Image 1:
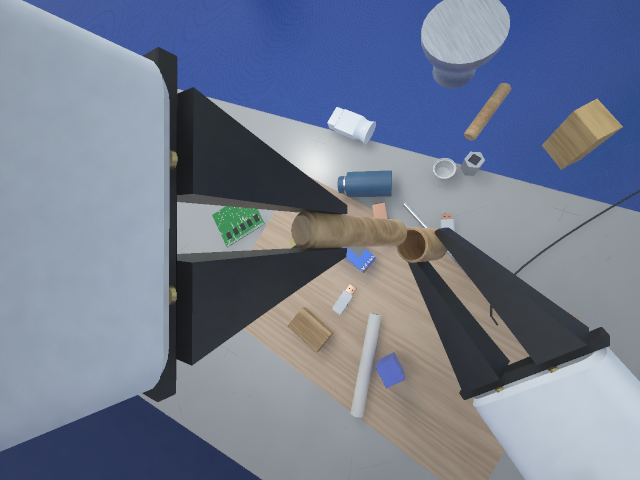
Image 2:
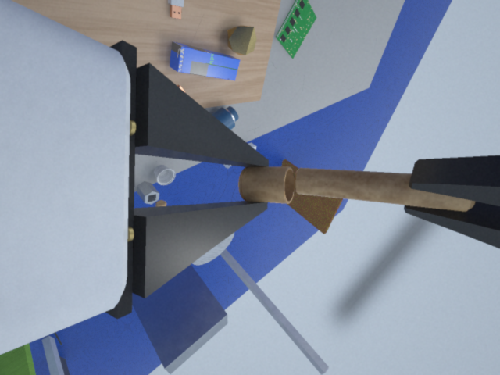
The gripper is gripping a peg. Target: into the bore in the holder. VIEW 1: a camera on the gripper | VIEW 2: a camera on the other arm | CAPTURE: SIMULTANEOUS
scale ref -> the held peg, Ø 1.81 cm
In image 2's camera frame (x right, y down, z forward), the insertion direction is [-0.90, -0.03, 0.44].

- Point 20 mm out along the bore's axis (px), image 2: x=321, y=186
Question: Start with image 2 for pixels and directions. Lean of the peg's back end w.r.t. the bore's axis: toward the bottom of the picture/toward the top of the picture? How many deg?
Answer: Down, 3 deg
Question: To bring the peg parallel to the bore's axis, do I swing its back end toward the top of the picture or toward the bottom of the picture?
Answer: Up
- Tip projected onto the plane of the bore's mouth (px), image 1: x=397, y=232
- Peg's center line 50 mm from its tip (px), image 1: x=353, y=231
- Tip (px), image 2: x=297, y=180
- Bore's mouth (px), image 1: x=411, y=245
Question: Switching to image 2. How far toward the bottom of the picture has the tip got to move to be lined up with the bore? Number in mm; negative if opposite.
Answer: 3
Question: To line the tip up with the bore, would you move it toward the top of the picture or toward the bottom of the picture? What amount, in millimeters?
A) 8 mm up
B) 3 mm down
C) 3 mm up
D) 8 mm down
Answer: B
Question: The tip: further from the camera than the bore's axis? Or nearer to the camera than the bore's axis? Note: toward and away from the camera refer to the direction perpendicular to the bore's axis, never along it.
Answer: Further
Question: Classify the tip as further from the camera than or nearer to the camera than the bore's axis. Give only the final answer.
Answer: Further
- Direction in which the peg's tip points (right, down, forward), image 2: [-0.88, -0.09, 0.47]
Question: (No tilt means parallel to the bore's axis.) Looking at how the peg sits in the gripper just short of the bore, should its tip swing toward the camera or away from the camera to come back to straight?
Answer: Its tip should swing 2° toward the camera.
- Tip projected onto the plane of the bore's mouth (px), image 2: x=295, y=180
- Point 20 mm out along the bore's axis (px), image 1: x=394, y=245
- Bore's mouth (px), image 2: x=289, y=185
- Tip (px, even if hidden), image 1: x=396, y=232
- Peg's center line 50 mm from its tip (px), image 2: x=378, y=187
